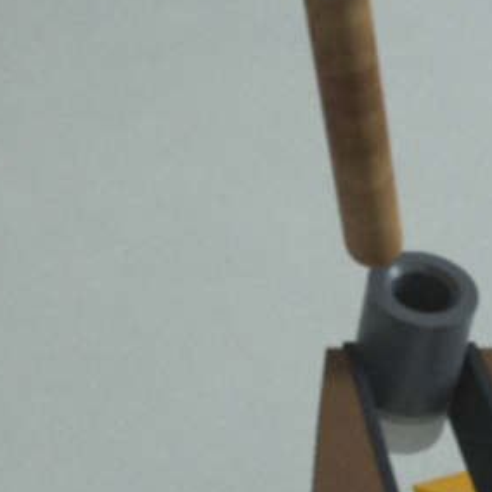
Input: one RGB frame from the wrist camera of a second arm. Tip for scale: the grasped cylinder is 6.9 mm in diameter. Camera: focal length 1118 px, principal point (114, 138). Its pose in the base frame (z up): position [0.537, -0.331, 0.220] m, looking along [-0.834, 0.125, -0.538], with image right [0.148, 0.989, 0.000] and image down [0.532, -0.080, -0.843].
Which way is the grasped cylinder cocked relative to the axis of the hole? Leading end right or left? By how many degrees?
15° right
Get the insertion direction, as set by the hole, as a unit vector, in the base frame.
[-0.05, 0.00, -1.00]
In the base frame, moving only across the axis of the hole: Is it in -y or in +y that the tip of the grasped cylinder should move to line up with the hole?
+y
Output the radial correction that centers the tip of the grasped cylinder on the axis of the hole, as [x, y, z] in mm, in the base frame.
[4.2, 4.4, -0.2]
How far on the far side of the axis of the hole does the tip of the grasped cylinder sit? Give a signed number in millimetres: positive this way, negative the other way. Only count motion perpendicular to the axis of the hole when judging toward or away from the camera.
+1.6
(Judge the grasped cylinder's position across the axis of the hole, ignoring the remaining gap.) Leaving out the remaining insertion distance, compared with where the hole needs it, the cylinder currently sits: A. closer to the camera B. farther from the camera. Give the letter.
B
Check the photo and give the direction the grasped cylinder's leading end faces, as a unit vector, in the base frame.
[0.08, 0.23, -0.97]
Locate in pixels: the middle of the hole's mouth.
(422, 287)
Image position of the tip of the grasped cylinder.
(376, 261)
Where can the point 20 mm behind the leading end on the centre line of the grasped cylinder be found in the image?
(355, 121)
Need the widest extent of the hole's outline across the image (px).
64
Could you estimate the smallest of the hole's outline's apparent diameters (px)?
40
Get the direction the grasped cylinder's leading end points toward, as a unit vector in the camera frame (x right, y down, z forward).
[0.24, 0.84, 0.49]
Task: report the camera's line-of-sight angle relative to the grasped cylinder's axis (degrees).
52
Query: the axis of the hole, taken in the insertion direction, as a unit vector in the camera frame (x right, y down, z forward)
[-0.01, 0.81, 0.58]
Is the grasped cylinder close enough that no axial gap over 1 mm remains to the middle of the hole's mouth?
Yes
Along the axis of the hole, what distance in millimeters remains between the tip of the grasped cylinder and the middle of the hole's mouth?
0.8 mm
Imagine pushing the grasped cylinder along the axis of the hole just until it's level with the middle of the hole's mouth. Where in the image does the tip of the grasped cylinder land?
(375, 267)
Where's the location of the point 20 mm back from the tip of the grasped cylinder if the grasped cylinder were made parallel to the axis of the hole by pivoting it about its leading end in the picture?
(403, 126)
